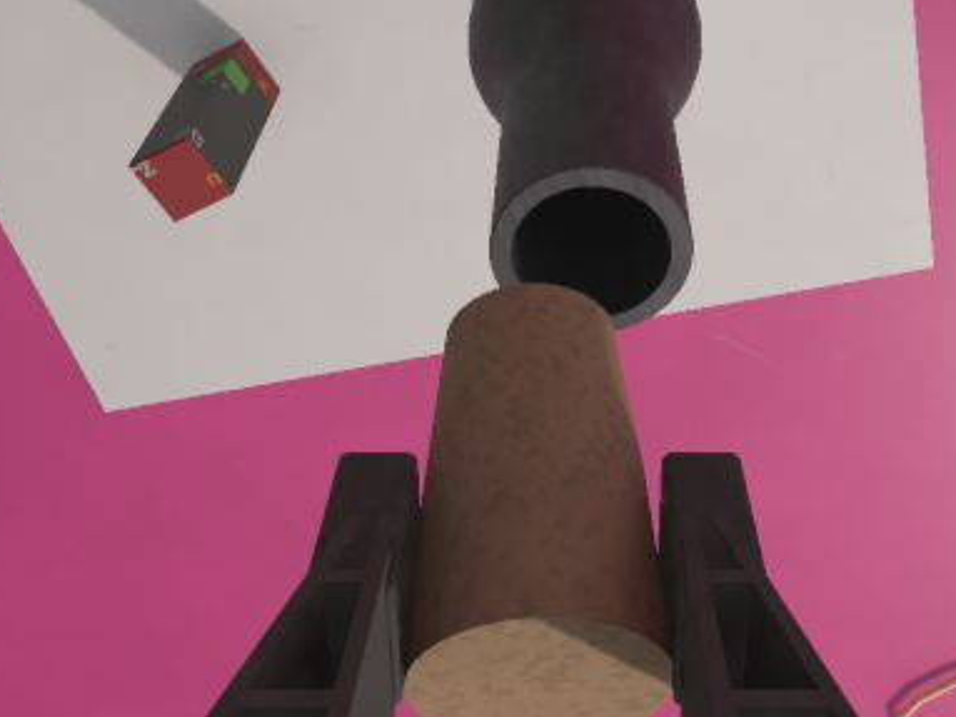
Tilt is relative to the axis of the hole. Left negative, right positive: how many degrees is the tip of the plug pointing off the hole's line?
-3°
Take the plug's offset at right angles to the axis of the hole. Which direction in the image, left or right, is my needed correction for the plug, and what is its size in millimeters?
Right, 8 mm
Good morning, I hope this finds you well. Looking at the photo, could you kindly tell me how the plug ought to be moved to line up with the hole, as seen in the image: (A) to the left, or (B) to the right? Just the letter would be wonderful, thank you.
B
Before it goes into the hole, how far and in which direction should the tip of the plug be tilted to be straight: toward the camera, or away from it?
10° away from the camera
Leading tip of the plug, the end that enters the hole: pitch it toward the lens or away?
Away
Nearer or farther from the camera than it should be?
nearer
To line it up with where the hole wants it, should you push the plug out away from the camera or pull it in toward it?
Push out
